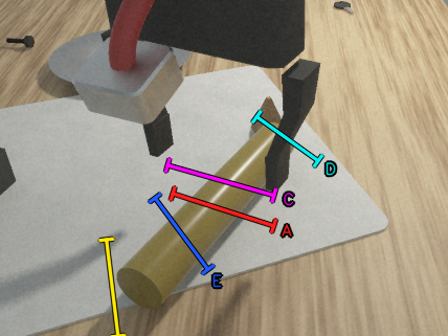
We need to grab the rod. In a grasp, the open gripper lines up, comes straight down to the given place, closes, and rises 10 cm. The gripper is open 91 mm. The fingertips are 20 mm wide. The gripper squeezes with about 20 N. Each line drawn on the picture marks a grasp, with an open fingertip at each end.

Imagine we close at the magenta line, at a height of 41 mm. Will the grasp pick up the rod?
No
